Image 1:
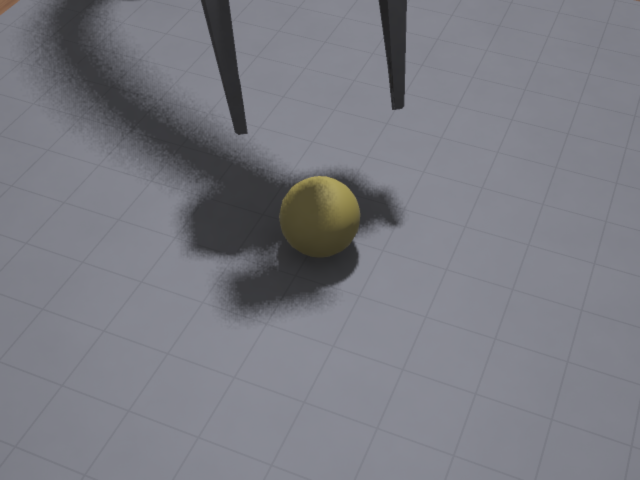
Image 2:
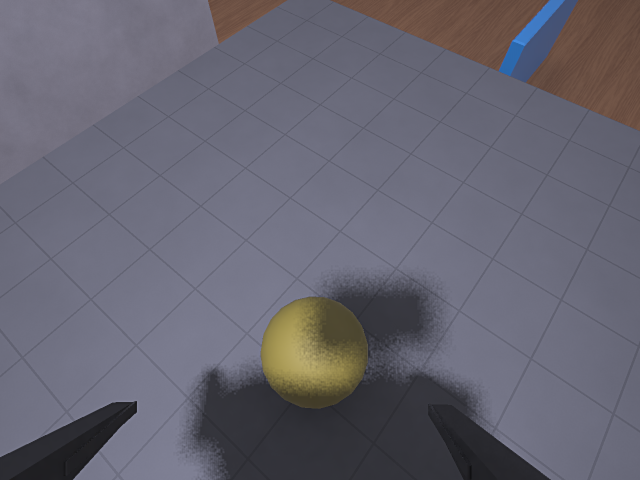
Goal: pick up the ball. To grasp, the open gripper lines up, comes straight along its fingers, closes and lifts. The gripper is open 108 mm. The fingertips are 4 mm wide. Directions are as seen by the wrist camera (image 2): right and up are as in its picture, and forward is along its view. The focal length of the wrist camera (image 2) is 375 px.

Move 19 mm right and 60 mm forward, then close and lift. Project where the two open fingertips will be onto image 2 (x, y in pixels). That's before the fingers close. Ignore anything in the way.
[227, 357] and [430, 358]

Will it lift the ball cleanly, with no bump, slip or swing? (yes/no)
yes
